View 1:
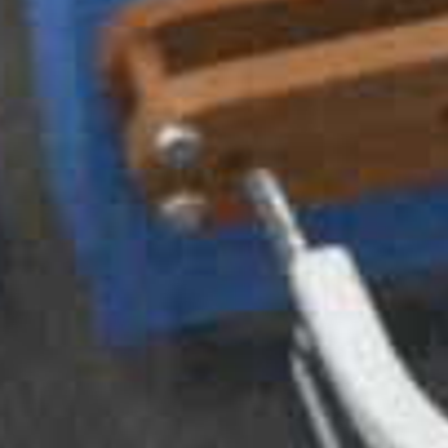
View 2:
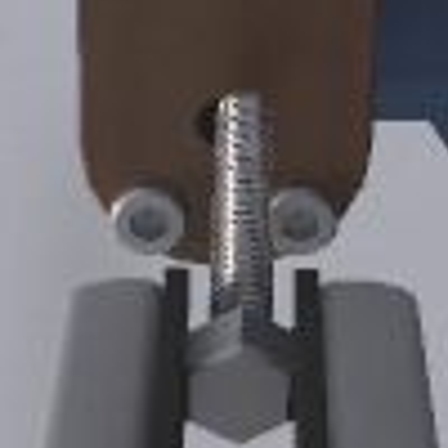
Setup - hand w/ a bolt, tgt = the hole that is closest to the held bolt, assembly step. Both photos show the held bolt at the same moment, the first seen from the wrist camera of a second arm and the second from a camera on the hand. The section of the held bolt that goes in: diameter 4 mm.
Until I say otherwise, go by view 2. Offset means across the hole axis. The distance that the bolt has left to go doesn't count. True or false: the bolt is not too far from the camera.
True
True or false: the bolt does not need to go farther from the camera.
False
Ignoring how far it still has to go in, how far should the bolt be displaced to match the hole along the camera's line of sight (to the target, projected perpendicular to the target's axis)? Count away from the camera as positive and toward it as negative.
+2.6 mm
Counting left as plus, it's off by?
-1.5 mm
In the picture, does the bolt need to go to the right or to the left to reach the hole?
It needs to go to the left.
